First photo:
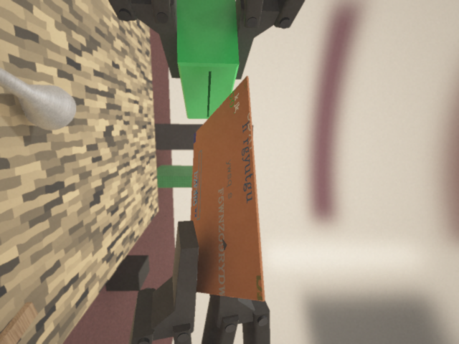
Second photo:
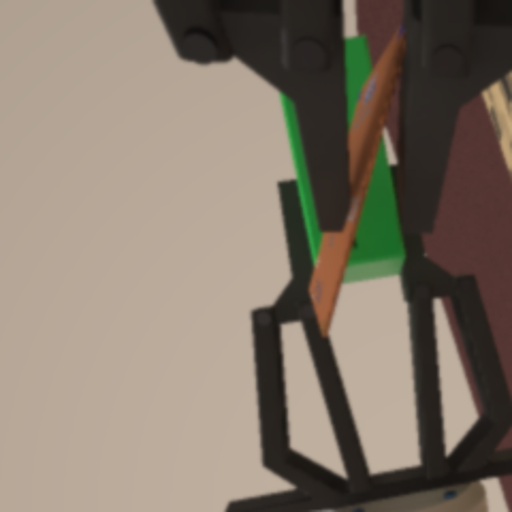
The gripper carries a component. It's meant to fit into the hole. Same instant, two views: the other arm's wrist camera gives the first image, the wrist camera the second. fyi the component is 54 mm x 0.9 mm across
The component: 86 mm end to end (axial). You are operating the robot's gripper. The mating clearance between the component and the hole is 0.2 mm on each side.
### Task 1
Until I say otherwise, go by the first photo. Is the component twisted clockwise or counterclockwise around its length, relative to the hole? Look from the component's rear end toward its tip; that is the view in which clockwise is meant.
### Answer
Clockwise
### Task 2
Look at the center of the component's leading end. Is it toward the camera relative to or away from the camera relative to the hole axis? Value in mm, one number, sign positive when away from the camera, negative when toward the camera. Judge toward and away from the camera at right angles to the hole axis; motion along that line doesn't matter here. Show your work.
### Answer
The first photo: tip at (216, 109), hole at (208, 98)
The second photo: tip at (335, 195), hole at (337, 154)
Let g be the gap along the axis, d the offset away from the first photo's camera, and s the offset to the right in the first photo
s ≈ 4.2 mm
In the first photo it looks 5.6 mm out along the axis: 0.89 g + 0.46 d - 0.01 s = 5.6
In the second photo it looks -10.3 mm out along the axis: 0.29 g + 0.94 d - 0.15 s = -10.3
Solving: g = 13.9 mm, d = -14.6 mm
So: -14.6
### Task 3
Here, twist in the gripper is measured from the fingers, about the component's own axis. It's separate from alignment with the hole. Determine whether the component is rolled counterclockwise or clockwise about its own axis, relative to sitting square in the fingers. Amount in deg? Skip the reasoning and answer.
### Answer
Clockwise, 18°
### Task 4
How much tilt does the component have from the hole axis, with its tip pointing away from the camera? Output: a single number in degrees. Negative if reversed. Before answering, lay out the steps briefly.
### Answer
If it were straight, the component would be seen about 65° from end-on
It's seen about 52° from end-on
Its rear end leans 65 - 52 = 13° toward the camera, so its tip points away from the camera
So: 13
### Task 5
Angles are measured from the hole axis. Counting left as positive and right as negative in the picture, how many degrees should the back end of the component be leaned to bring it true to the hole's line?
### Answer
-2°
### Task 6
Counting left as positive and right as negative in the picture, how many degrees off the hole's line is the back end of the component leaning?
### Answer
2°
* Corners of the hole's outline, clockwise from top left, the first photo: (208, 72), (211, 72), (208, 116), (207, 116)
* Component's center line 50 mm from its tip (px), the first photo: (216, 202)
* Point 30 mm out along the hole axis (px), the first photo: (210, 147)
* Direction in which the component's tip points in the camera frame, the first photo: [-0.02, -0.92, 0.39]
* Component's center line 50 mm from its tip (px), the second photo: (349, 190)
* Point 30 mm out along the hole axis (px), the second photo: (334, 116)
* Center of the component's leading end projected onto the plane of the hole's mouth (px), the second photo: (336, 207)
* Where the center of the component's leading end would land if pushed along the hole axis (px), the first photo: (215, 85)
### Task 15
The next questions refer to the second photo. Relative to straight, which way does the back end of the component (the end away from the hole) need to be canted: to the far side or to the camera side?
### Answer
Far side
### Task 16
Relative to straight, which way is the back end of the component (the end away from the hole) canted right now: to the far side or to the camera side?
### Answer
Camera side
